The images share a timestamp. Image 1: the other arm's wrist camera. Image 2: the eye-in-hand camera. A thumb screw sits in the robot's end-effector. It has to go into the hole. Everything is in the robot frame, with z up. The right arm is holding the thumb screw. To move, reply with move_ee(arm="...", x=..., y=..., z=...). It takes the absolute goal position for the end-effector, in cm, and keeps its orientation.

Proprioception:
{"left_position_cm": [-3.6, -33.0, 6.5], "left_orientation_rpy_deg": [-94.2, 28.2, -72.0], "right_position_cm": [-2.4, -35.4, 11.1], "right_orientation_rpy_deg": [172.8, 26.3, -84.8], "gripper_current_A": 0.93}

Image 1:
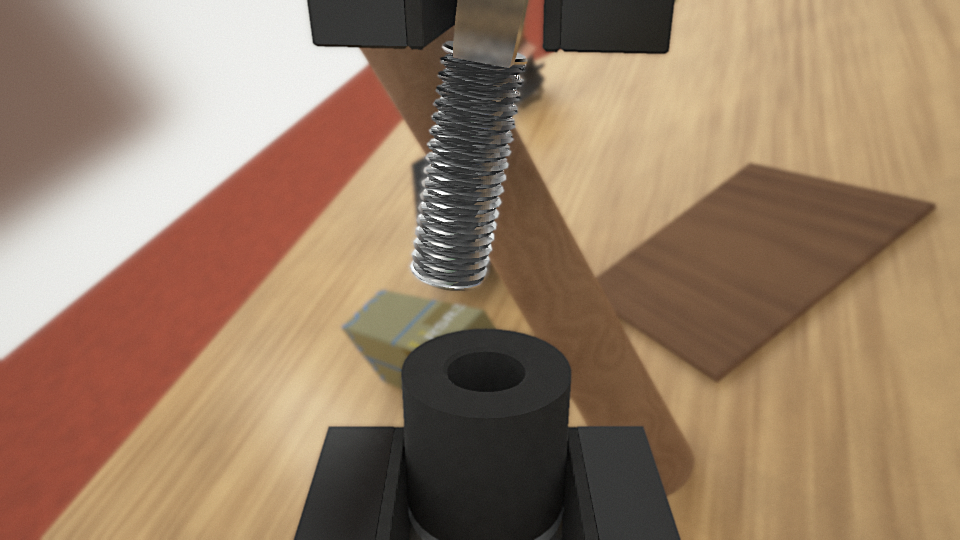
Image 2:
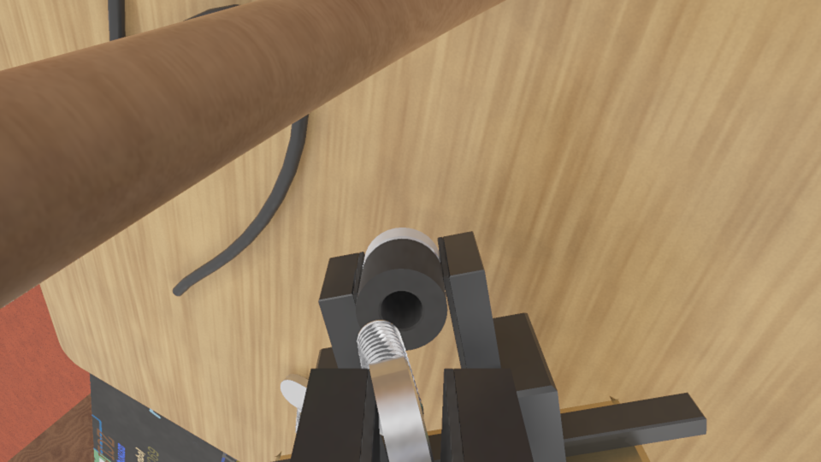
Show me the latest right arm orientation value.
[172.8, 26.3, -84.8]
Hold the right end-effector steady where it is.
move_ee(arm="right", x=-2.4, y=-35.4, z=11.1)
